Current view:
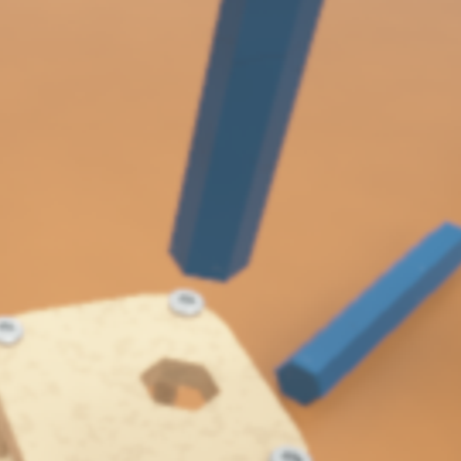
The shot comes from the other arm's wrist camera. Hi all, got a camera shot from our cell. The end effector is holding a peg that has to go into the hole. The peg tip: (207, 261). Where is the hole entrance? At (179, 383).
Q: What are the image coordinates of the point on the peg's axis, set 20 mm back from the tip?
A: (235, 149)

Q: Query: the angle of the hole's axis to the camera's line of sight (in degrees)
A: 48

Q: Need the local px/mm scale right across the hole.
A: 5.8

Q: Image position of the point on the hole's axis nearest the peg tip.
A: (209, 261)

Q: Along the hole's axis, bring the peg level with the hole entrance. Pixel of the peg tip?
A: (177, 384)

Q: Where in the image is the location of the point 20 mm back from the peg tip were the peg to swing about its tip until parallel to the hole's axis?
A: (234, 149)

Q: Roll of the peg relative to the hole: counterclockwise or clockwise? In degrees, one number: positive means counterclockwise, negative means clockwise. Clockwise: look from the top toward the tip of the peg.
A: 0

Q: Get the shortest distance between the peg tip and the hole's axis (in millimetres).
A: 0.4
